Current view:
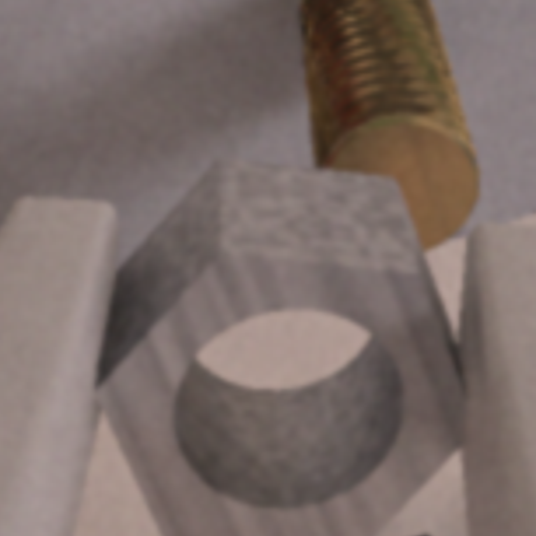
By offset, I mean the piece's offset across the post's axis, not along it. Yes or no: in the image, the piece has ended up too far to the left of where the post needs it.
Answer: Yes
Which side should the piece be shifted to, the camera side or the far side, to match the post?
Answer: The far side, 1 mm.
